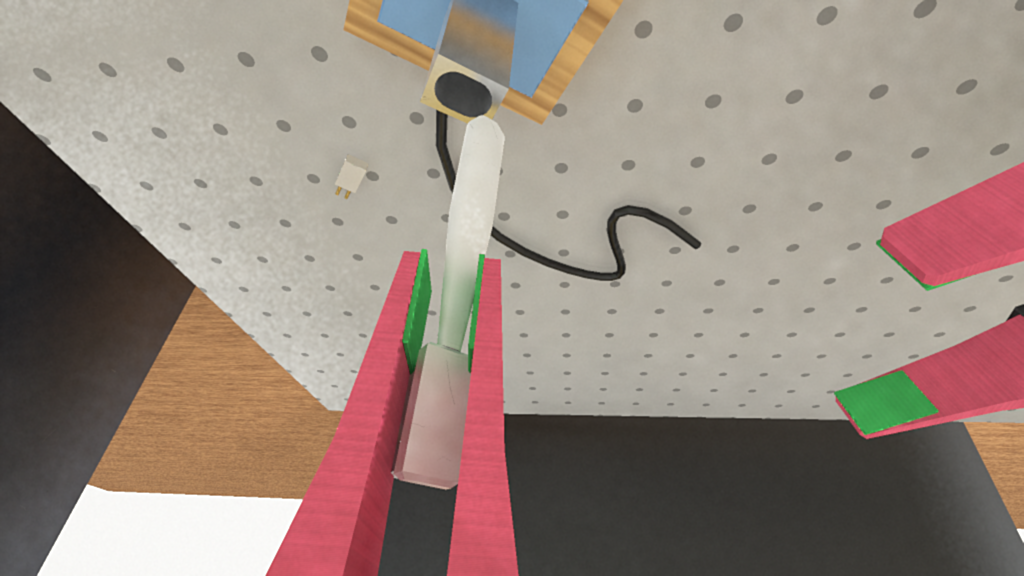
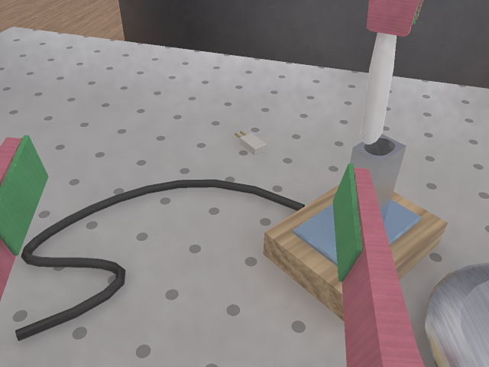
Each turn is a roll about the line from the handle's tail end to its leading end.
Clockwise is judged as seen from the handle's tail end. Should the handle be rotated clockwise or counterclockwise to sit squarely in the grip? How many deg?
Counterclockwise, 30°

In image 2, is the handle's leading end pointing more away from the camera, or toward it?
Away

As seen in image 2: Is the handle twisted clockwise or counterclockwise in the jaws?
Clockwise

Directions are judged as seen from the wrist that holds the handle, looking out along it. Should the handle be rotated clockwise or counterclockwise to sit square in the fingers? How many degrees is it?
Counterclockwise, 30°
